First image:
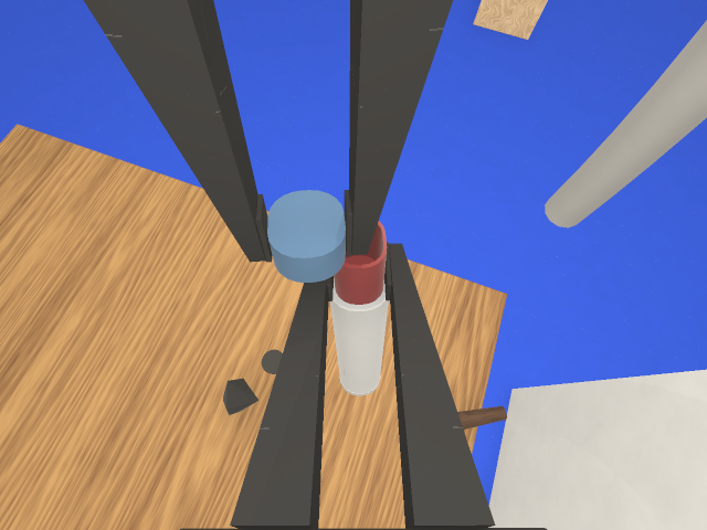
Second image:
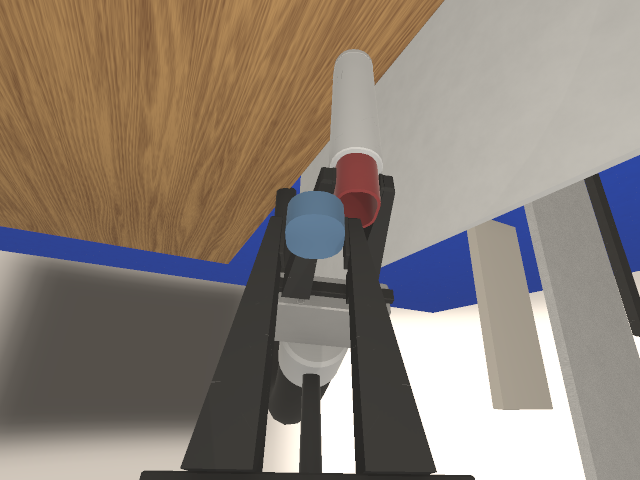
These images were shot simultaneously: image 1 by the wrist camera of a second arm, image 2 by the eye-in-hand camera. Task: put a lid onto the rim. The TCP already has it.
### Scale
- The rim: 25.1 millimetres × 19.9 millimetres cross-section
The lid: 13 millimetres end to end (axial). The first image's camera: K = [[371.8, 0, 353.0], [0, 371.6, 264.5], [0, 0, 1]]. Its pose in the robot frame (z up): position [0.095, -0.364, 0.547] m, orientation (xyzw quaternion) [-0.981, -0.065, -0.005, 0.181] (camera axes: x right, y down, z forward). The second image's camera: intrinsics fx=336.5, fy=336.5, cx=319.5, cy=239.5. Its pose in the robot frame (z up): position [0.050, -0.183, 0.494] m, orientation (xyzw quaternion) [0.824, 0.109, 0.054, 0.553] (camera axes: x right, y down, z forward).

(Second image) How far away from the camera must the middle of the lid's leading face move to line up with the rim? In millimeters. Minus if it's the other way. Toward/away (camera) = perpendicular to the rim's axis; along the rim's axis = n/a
-2
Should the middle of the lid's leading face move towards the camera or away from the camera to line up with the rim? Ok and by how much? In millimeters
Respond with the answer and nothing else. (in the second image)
2 mm towards
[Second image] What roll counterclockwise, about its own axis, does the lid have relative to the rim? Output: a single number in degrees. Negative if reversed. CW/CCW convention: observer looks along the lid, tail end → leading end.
+4.8
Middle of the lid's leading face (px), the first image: (309, 247)
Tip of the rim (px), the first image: (358, 240)
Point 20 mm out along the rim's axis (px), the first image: (358, 199)
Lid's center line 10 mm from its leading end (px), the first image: (307, 228)
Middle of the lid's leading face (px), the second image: (315, 215)
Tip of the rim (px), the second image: (355, 210)
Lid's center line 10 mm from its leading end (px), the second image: (315, 232)
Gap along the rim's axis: 2 mm
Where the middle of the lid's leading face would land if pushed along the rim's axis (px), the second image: (315, 212)
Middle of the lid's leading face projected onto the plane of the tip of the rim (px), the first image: (310, 250)
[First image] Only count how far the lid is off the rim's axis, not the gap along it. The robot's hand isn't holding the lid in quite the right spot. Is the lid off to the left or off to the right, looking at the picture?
It's off to the left.
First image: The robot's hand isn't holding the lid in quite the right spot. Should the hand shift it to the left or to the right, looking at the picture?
It should shift it to the right.
